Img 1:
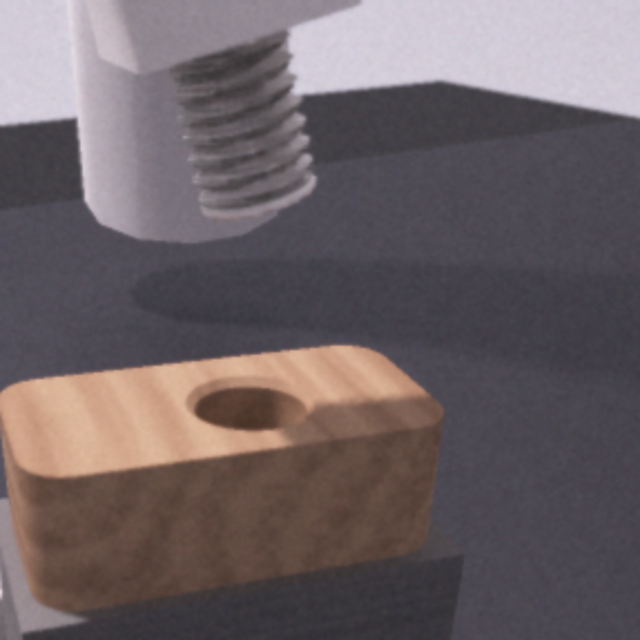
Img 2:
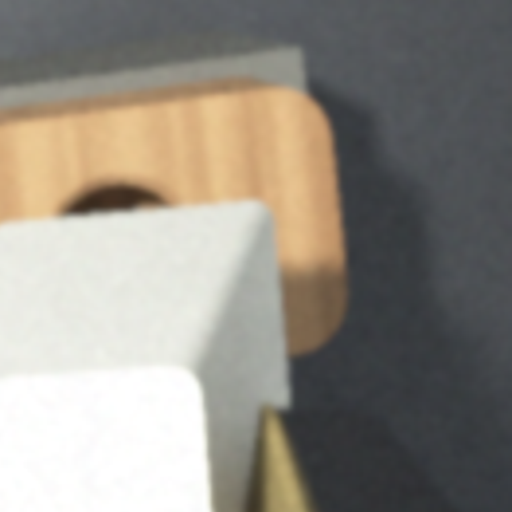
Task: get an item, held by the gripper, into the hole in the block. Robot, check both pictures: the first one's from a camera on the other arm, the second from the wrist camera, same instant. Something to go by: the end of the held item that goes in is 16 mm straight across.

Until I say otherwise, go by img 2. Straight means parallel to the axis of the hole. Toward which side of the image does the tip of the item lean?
Right
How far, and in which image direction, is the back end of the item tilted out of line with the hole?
14° to the left
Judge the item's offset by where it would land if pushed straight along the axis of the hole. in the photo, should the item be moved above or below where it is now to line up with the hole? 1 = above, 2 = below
1
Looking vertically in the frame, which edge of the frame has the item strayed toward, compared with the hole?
The bottom edge
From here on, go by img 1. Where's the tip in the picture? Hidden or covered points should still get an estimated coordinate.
(259, 199)
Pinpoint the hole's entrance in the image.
(250, 402)
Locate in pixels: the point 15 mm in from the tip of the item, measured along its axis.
(232, 79)
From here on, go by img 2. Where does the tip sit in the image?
(161, 319)
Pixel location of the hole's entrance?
(121, 256)
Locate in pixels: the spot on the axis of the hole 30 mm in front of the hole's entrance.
(162, 301)
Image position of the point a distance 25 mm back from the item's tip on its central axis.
(136, 364)
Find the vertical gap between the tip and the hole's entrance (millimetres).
30.0
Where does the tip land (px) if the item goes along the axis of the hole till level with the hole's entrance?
(120, 272)
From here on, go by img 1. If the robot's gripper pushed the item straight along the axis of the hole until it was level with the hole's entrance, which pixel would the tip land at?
(252, 407)
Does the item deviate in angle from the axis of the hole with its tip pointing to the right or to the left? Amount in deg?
14 degrees right
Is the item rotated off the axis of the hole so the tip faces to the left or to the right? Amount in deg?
14 degrees right
